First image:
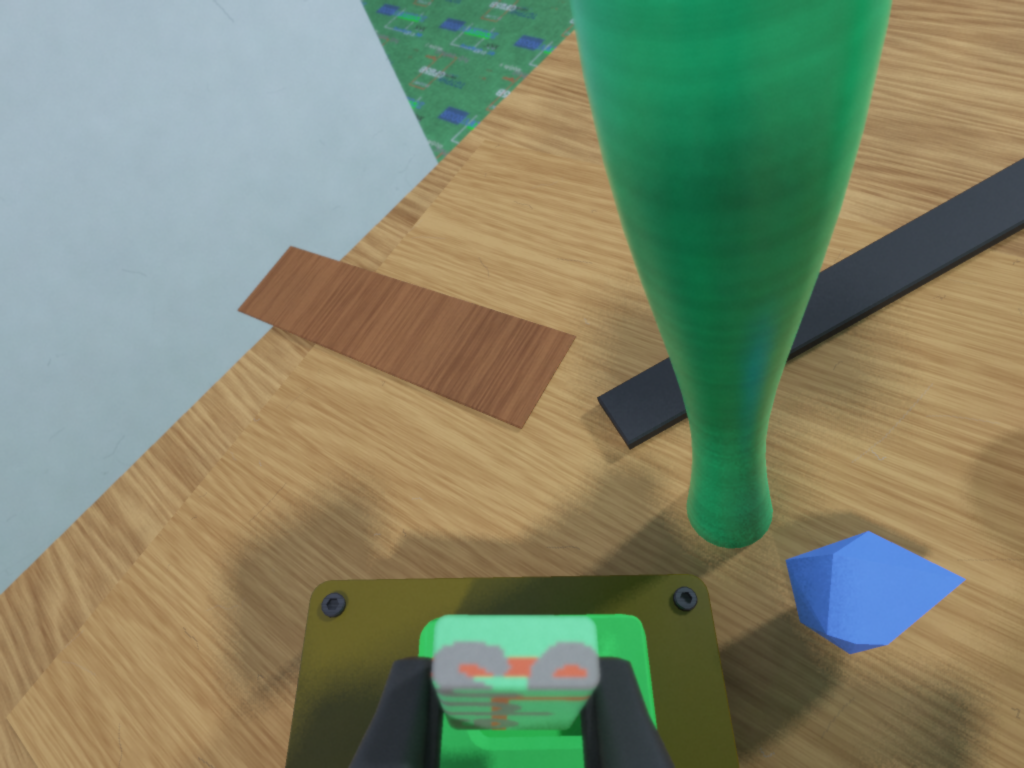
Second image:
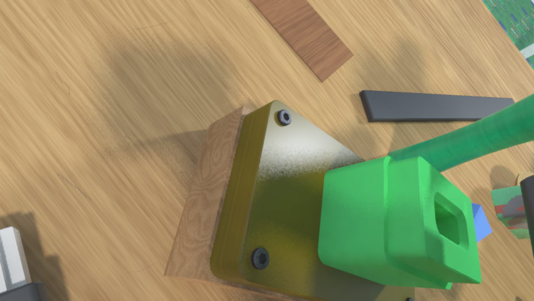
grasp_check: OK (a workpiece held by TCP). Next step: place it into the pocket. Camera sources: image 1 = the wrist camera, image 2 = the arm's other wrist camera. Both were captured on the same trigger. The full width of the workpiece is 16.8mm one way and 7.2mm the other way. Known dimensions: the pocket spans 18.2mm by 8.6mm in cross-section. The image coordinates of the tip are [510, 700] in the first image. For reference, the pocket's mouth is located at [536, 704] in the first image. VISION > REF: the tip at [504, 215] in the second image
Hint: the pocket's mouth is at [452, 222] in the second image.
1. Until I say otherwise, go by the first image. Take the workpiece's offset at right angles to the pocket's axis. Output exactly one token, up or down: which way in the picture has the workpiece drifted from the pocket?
down

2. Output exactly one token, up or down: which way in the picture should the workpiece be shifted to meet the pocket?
up

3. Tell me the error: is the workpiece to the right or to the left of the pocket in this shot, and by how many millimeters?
To the left, 4 millimeters

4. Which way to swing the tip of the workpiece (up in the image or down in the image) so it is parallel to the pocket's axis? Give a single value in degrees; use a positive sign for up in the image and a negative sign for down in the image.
4

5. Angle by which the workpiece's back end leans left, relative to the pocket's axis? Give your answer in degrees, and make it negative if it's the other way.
-1

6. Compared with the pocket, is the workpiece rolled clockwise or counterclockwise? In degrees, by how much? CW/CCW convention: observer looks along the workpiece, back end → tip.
clockwise, 1°
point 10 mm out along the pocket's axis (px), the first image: [539, 697]
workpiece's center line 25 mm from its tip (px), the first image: [515, 656]
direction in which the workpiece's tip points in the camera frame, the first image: [-0.02, 0.59, 0.81]
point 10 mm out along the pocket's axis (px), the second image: [495, 219]
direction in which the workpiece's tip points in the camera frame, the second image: [-0.68, 0.29, 0.67]
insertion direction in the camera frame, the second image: [-0.66, 0.24, 0.71]
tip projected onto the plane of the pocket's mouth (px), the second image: [446, 220]
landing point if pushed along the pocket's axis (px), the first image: [510, 709]

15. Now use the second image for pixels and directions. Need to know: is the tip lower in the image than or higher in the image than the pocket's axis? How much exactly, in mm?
higher, 1 mm

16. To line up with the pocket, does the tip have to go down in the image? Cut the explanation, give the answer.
yes

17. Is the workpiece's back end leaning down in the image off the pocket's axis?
no

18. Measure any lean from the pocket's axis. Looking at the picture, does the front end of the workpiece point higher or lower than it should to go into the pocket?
lower
